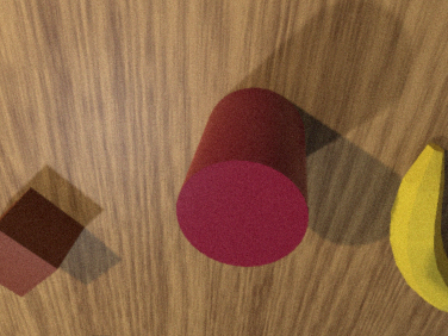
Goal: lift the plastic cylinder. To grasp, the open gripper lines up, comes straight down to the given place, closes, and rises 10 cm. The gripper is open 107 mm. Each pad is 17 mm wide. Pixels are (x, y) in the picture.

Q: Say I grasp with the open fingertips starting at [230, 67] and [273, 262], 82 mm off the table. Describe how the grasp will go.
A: It's held firmly, and lifts cleanly.
